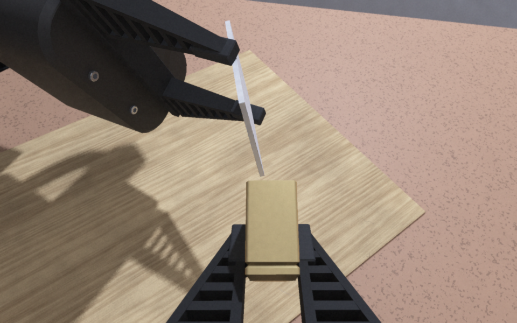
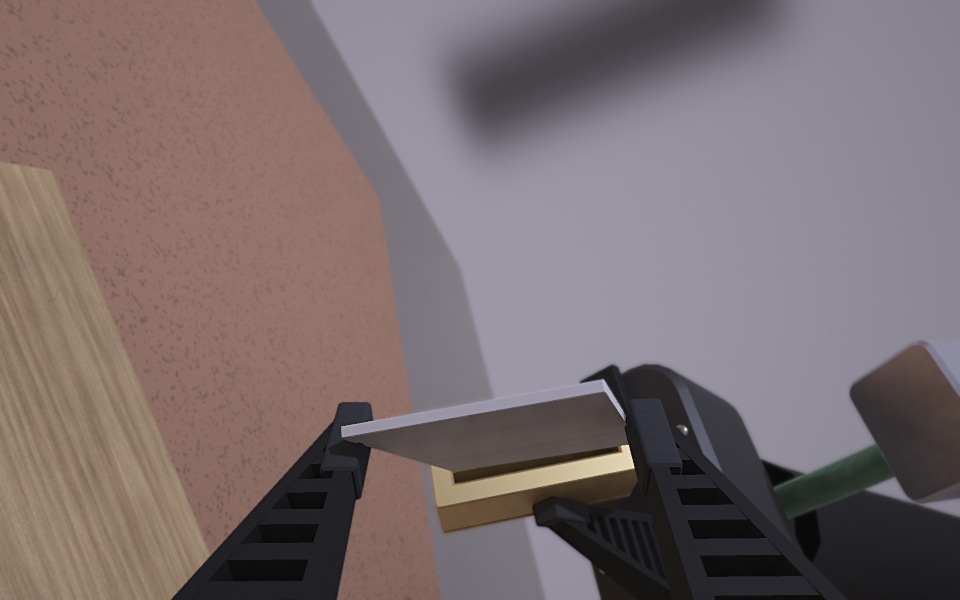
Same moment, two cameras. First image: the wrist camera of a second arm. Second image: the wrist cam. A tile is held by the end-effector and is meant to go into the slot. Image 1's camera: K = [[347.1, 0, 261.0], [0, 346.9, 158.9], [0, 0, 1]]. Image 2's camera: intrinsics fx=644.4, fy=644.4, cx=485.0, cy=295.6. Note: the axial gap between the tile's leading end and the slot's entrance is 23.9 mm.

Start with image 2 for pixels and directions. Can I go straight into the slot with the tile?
Not yet. Swing the tile's back end 14° right and 16° to the far side, pivoting on its leading end. Turn it 7° counterclockwise, as seen from its back end. Move the tile 0.1 cm left and 0.7 cm to the far side. Then slide it straight in.
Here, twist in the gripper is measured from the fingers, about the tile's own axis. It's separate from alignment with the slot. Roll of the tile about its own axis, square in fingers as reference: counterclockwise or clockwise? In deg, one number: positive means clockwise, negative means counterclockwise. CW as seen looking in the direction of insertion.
-6
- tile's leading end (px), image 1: [253, 144]
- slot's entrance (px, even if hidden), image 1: [270, 201]
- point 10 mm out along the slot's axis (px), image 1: [270, 176]
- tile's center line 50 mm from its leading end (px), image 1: [239, 69]
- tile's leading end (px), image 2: [542, 453]
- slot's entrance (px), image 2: [536, 461]
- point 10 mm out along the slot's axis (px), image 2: [538, 447]
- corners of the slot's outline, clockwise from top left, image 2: [452, 472], [616, 440], [619, 450], [454, 482]
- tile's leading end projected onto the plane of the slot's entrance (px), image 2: [537, 485]
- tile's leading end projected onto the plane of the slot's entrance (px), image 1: [253, 202]
